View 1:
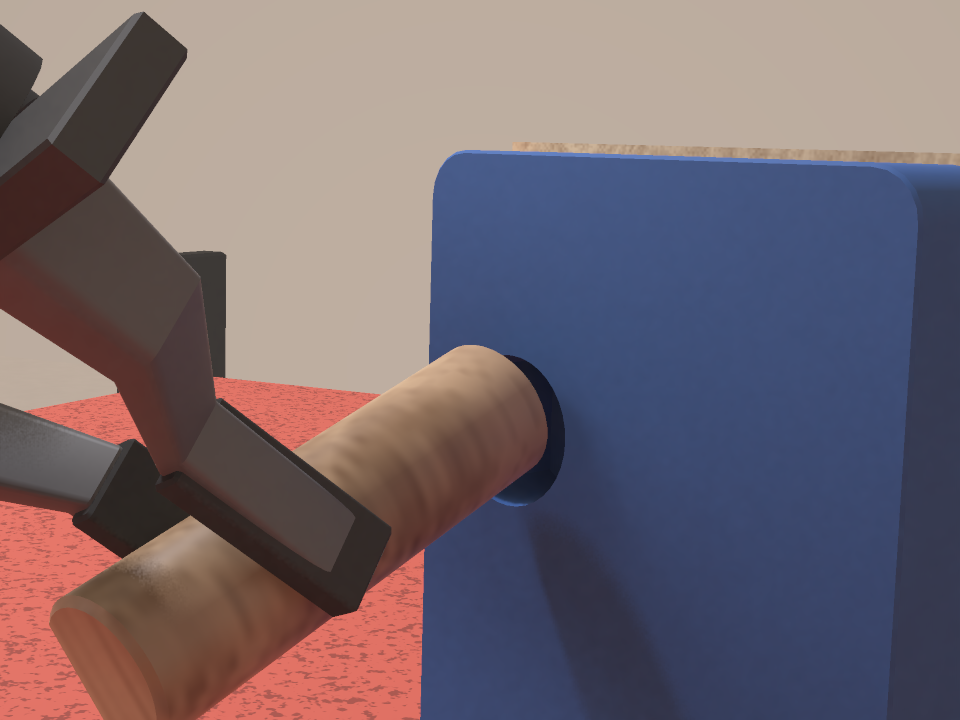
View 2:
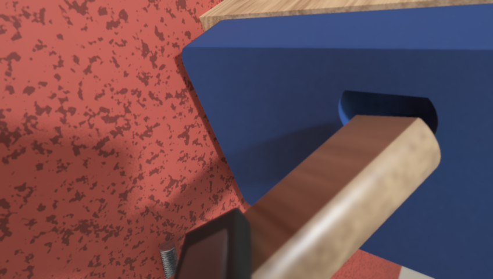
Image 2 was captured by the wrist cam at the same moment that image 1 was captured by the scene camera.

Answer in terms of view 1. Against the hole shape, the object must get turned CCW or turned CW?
CW
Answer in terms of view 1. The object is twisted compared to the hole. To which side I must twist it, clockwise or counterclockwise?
Clockwise
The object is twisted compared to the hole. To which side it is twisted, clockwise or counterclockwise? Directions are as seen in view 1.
Counterclockwise
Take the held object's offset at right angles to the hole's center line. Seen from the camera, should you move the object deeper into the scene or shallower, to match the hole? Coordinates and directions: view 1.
Deeper
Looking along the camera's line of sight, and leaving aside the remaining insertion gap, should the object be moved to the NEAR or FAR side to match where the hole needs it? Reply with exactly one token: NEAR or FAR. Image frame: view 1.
FAR
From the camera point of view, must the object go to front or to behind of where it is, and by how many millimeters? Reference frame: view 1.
To behind, 2 mm
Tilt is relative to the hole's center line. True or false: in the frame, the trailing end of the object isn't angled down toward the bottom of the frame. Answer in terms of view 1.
False
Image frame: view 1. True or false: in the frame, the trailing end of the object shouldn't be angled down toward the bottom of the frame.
True
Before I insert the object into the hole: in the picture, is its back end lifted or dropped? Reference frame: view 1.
Dropped
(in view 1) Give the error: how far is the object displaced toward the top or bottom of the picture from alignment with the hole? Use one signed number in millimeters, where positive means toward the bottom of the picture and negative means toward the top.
-4 mm
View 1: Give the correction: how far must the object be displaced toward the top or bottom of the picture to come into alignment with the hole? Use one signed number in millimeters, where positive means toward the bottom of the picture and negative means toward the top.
+4 mm
